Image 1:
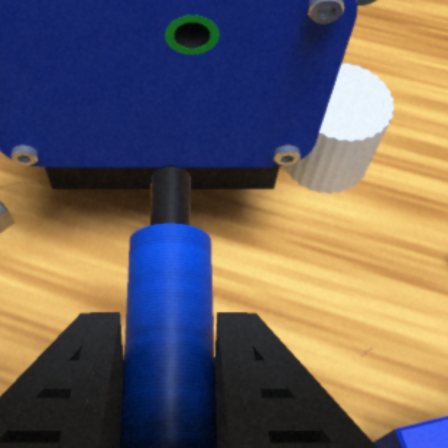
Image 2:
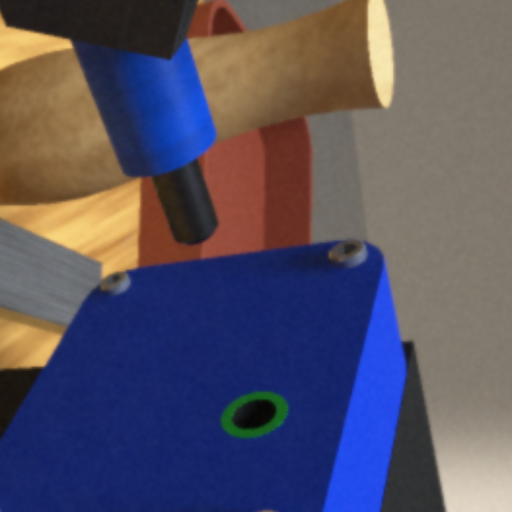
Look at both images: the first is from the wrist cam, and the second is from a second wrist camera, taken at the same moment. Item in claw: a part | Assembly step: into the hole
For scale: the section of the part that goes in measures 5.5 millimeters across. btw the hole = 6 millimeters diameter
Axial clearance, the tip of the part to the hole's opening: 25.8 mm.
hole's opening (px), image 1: (192, 35)
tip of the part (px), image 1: (171, 172)
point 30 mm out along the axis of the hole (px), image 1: (194, 195)
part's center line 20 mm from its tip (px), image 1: (169, 307)
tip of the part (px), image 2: (197, 235)
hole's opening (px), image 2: (254, 414)
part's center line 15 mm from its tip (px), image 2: (155, 116)
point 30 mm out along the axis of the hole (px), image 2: (184, 219)
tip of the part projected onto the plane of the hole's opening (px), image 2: (255, 397)
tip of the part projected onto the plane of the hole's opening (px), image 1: (172, 38)
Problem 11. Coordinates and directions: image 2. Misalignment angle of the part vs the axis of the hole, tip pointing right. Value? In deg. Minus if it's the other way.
0
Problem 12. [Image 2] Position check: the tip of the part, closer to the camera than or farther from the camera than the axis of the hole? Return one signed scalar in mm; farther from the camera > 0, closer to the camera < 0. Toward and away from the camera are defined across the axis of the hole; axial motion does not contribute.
+3
